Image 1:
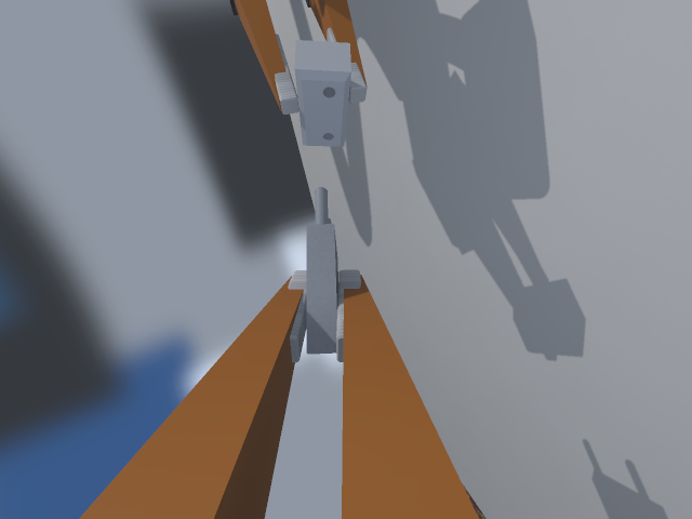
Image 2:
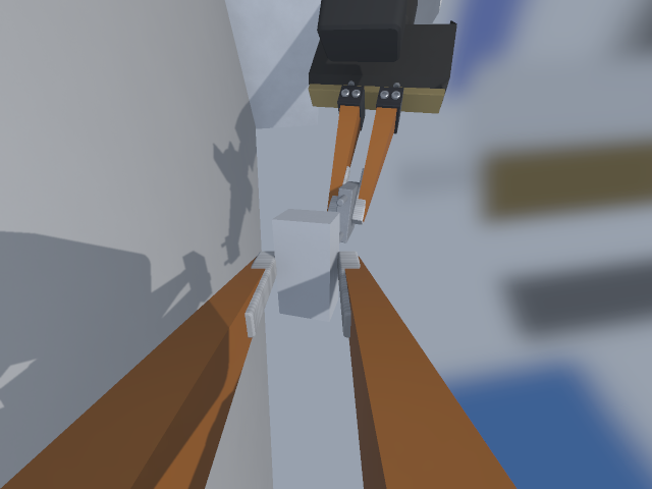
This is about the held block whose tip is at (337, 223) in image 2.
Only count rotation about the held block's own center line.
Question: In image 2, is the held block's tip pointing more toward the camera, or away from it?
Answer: Toward
